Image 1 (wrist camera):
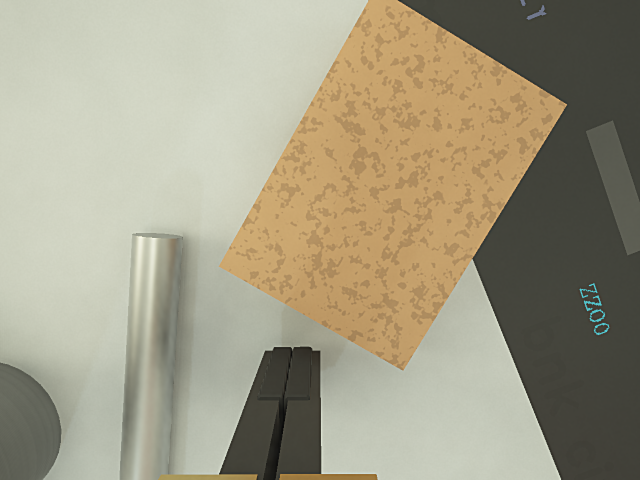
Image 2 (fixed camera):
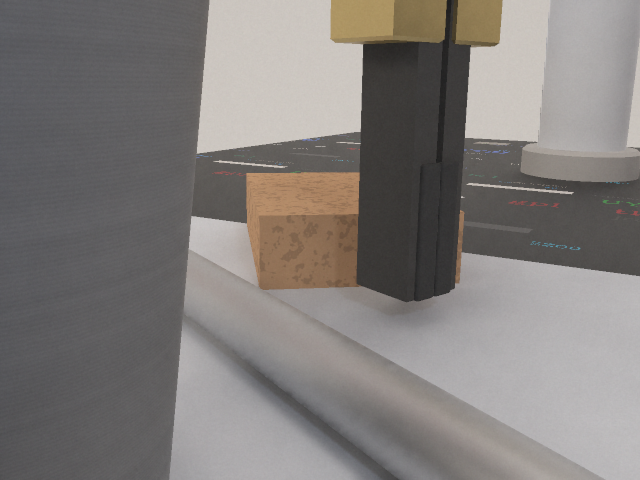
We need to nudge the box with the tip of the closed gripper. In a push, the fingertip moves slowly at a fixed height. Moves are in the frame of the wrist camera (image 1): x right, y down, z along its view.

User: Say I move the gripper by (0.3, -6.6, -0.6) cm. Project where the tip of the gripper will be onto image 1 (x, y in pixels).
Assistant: (299, 205)

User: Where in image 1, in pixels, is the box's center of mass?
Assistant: (383, 188)

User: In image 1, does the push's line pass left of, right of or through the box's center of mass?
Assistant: Left of it

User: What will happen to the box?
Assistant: It slides, and turns clockwise by about 25° (seen from above).
